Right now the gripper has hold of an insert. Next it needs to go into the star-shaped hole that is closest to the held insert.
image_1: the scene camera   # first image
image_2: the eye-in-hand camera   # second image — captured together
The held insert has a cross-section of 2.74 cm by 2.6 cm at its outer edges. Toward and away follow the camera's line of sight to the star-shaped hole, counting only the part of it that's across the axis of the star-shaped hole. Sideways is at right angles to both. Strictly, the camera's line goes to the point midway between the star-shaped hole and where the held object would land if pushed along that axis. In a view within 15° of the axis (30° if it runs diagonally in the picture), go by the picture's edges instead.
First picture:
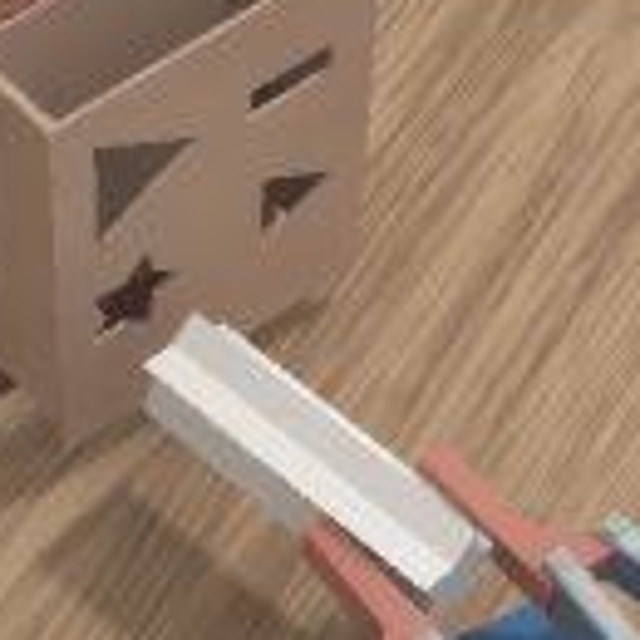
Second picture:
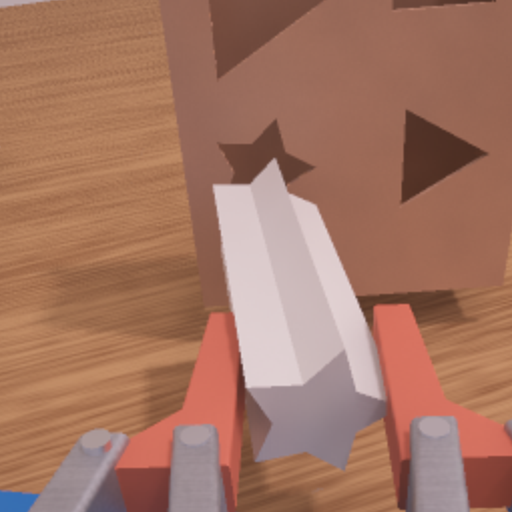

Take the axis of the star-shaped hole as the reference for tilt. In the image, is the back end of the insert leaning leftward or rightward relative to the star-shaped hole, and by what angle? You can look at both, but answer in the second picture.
Rightward, 6°
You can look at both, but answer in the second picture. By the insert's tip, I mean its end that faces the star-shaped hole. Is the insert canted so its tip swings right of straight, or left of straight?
Left
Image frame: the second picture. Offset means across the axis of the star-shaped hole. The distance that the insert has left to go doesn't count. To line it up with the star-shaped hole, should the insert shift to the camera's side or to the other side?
the camera's side
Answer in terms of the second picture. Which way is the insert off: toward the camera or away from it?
Away from the camera, 3.9 mm.
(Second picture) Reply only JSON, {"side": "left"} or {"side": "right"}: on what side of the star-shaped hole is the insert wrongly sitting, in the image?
{"side": "left"}
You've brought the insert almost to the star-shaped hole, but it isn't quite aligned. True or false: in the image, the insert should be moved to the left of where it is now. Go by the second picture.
False
